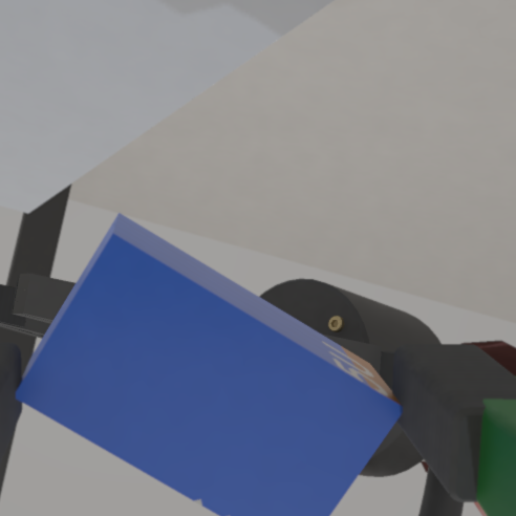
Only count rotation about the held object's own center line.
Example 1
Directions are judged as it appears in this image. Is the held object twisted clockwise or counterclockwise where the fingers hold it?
clockwise
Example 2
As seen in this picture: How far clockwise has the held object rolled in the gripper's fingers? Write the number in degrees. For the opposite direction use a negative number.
31
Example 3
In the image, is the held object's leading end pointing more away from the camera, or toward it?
away
